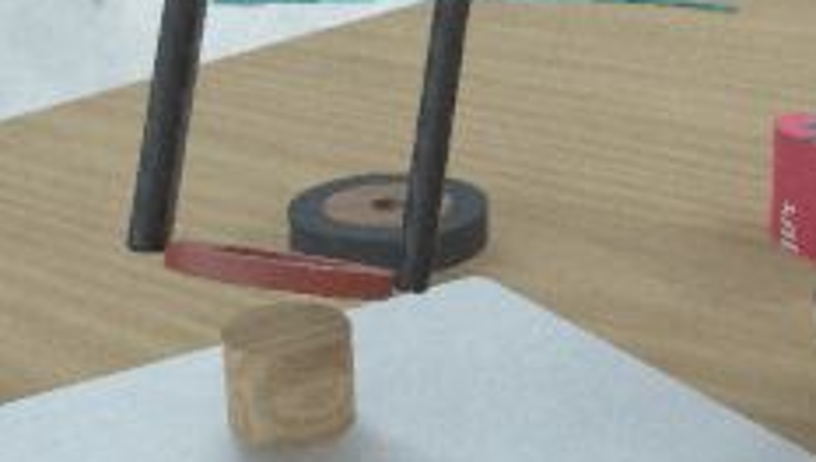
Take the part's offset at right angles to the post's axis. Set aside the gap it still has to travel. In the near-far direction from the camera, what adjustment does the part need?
Move it farther from the camera.
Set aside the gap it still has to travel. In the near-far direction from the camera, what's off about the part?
It's too near the camera.
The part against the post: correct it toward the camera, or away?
away
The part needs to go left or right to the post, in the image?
Right
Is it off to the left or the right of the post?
left
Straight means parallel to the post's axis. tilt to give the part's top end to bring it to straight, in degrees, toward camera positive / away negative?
+18°
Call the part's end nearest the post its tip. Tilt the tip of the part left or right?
Right
